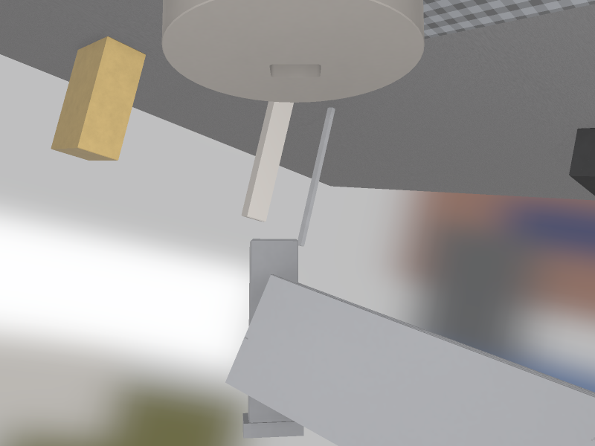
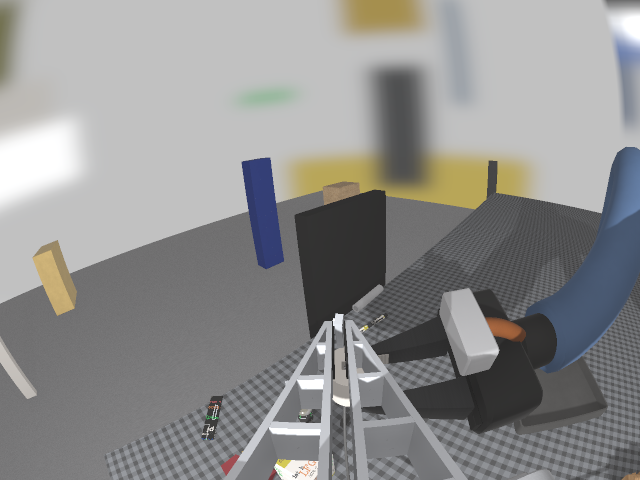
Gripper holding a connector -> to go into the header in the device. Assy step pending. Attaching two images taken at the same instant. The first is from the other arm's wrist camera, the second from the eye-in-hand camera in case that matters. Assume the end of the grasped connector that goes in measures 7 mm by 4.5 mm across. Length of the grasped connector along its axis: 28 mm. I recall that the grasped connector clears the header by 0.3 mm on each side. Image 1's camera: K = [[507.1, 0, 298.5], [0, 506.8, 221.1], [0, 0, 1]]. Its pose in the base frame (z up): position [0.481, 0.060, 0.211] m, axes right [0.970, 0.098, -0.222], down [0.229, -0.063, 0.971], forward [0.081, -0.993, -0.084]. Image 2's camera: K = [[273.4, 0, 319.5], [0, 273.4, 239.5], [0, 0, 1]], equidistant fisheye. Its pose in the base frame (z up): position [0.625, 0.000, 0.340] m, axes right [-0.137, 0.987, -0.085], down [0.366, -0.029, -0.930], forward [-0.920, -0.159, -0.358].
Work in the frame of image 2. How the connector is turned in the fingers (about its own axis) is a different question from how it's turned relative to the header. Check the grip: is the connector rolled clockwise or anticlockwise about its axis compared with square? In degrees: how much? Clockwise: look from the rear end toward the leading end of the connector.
Clockwise, 8 degrees

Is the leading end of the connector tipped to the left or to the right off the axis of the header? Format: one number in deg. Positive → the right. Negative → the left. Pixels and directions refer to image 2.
+1

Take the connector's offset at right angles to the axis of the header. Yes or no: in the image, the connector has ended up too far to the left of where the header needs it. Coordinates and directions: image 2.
Yes

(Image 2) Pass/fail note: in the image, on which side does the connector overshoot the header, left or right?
Left

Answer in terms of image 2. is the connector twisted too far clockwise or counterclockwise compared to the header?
clockwise

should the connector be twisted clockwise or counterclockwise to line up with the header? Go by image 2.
counterclockwise

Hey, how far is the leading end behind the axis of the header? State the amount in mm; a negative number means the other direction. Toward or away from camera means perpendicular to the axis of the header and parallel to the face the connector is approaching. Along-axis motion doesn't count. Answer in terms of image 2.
+3

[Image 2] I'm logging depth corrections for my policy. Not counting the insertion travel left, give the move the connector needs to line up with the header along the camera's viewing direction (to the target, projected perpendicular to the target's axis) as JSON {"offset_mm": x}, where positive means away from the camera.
{"offset_mm": -3}

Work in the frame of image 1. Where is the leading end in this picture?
(273, 239)

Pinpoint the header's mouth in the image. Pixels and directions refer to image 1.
(295, 71)

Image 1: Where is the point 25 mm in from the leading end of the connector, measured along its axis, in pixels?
(272, 410)

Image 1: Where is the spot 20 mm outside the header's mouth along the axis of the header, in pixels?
(295, 202)

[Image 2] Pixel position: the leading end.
(340, 344)

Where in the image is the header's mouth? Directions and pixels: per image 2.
(344, 365)

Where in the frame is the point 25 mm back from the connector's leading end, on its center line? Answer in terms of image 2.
(339, 321)

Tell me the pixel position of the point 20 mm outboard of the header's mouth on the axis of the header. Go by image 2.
(344, 351)

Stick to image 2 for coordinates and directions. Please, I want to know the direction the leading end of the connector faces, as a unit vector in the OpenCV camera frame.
[0.10, 0.83, 0.55]

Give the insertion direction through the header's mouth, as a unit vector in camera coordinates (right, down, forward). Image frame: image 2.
[0.07, 0.83, 0.56]

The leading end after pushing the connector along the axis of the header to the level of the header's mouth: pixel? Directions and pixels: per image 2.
(341, 362)

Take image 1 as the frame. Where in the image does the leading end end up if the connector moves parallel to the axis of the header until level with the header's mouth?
(274, 77)
